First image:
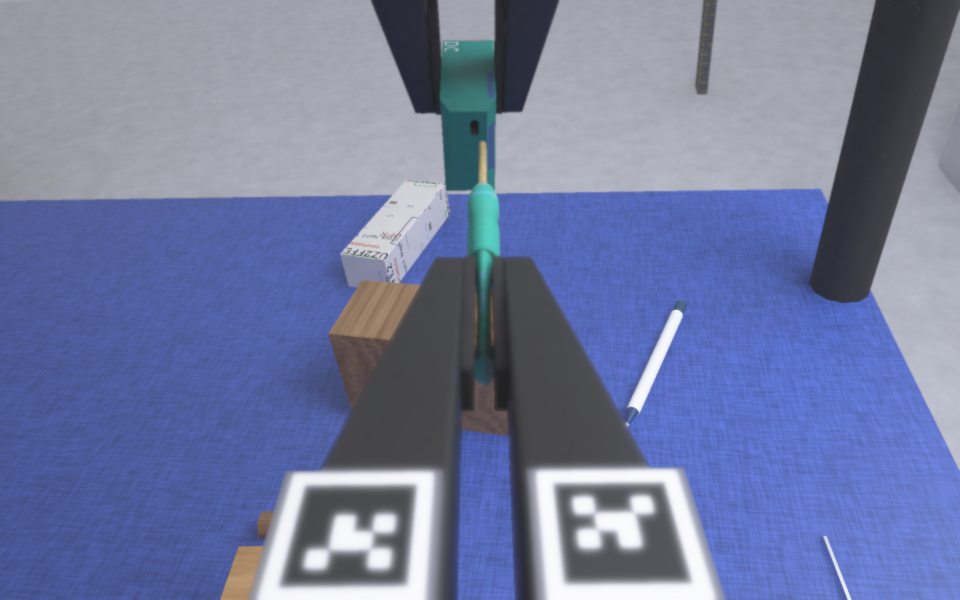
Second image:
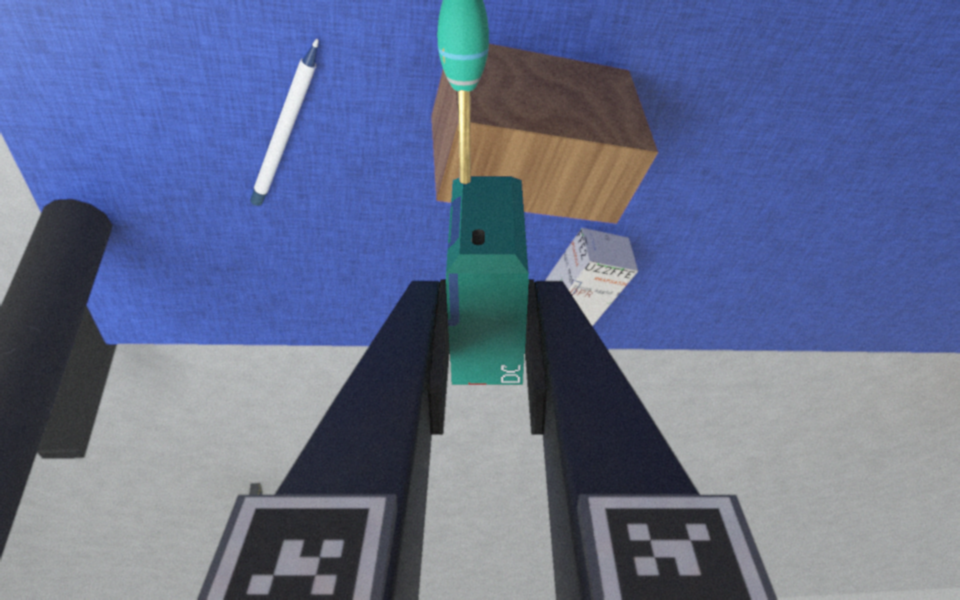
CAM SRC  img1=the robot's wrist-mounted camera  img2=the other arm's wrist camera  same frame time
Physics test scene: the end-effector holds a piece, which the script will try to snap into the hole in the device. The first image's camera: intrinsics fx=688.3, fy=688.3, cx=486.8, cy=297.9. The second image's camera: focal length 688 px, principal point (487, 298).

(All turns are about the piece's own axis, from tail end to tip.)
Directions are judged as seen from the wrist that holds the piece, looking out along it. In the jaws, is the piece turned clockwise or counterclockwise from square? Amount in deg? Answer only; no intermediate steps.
1° counterclockwise
